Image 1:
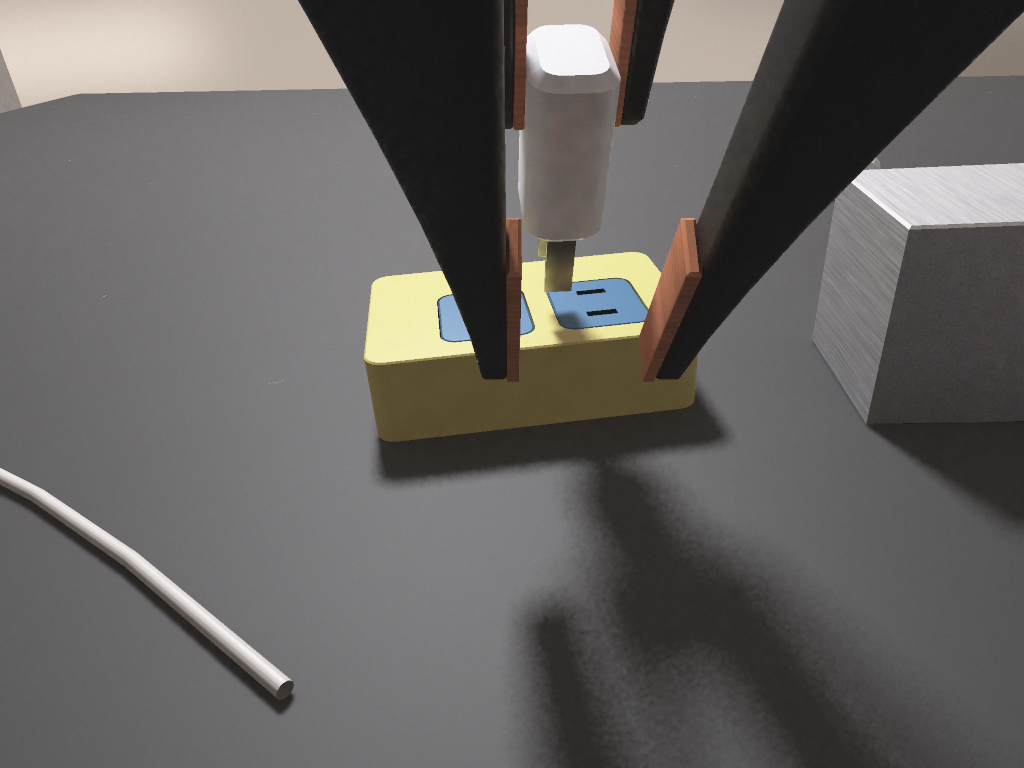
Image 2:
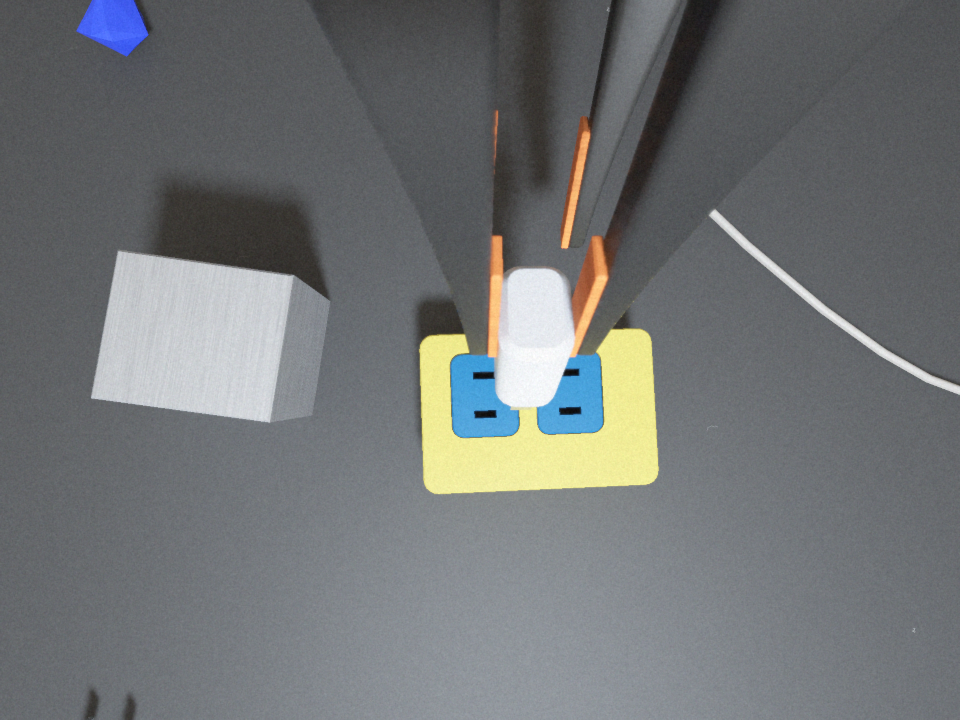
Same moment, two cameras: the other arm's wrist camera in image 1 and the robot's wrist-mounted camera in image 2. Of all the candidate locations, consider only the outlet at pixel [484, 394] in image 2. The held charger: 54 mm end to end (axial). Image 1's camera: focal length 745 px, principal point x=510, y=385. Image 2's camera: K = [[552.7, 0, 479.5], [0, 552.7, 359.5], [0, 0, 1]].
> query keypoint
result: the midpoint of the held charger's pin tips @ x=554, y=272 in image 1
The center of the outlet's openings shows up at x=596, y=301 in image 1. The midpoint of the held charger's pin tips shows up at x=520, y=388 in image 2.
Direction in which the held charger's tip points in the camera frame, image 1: [-0.01, 0.65, 0.76]
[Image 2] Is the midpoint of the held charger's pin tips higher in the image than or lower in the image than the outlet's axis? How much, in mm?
2.0 mm higher
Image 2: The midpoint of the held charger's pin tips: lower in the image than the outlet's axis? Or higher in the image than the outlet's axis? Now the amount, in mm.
2.0 mm higher
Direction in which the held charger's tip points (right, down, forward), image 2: [0.00, 0.38, 0.92]
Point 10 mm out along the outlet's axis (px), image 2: x=486, y=394
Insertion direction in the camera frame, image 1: [0.06, 0.86, 0.51]
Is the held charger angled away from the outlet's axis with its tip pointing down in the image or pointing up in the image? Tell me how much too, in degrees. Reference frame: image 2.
19.2° down
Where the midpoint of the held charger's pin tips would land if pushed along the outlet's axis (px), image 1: x=555, y=308
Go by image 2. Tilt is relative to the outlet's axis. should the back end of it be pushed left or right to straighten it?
right
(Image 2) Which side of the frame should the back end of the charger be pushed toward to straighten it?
Right
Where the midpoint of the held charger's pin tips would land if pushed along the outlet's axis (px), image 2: x=516, y=388
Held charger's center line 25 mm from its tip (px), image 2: x=526, y=357
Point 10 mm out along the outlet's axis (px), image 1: x=596, y=263
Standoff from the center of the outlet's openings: 9.5 mm
